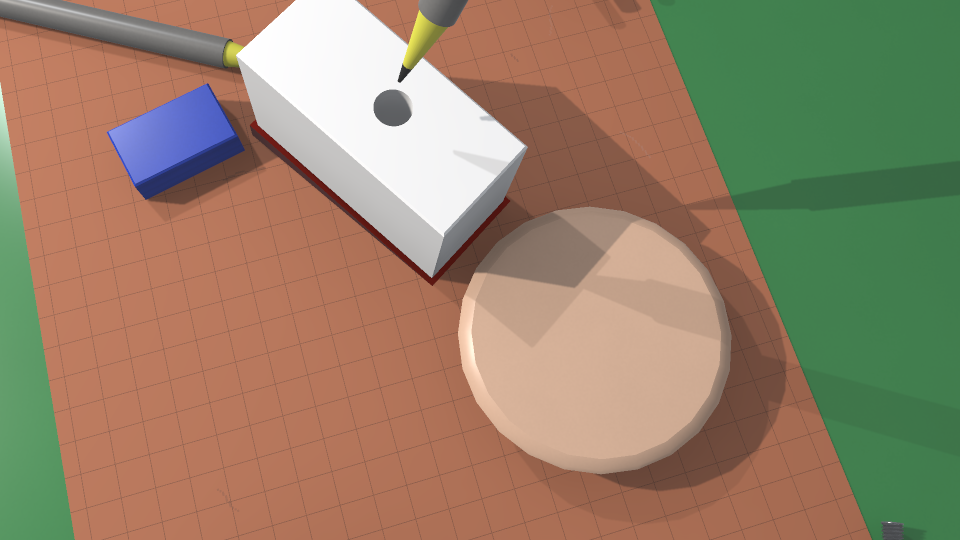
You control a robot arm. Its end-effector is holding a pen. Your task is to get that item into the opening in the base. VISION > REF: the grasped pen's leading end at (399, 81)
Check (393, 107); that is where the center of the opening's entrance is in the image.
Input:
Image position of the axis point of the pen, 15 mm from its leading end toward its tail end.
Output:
(423, 36)
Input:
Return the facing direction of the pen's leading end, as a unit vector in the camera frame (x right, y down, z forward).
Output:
[-0.44, 0.53, 0.72]
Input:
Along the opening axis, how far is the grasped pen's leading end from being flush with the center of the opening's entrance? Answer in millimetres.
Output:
13.7 mm
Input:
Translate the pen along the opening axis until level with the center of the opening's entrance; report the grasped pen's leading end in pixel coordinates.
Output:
(397, 104)
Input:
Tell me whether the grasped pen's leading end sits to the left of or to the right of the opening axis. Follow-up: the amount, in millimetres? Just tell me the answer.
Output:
1.1 mm right
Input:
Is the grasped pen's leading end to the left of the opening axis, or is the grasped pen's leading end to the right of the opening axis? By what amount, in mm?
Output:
1.1 mm right
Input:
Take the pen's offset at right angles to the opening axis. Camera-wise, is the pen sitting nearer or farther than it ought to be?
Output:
farther
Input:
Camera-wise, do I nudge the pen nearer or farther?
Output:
nearer
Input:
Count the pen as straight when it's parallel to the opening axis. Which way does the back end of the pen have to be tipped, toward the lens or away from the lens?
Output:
Toward the lens
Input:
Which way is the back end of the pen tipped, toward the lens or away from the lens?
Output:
Away from the lens
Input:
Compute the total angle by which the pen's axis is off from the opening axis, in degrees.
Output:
29.8
